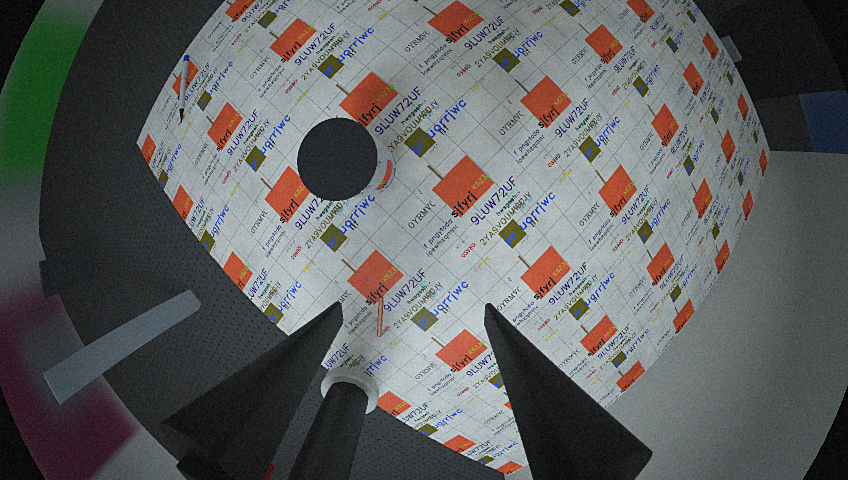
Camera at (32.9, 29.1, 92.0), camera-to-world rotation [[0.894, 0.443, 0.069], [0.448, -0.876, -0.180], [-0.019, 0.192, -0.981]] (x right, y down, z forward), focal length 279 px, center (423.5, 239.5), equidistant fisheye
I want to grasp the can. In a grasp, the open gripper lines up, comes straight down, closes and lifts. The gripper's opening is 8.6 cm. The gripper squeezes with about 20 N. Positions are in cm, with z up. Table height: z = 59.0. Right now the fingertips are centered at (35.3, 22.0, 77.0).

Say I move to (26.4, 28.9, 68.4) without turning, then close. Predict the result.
A finger hits the can on the way in.

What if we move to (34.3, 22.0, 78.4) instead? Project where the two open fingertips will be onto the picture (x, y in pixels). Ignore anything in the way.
(319, 313) and (472, 317)

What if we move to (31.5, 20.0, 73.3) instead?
(303, 289) and (414, 292)
